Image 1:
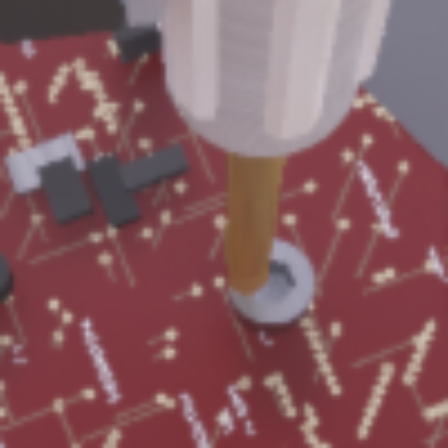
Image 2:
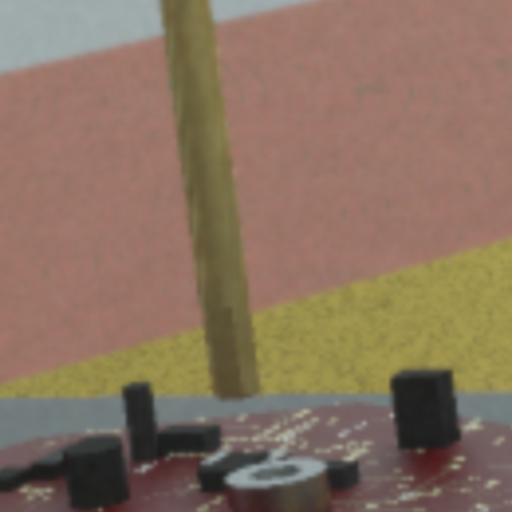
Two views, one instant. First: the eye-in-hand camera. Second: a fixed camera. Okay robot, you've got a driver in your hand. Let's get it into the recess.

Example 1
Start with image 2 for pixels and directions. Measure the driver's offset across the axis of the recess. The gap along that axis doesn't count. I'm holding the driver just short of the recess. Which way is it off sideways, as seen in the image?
Left.
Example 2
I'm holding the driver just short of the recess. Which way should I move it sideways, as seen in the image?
Right.
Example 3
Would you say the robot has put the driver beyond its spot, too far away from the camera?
Yes
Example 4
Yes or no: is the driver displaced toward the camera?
No
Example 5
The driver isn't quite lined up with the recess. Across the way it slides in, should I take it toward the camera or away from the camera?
toward
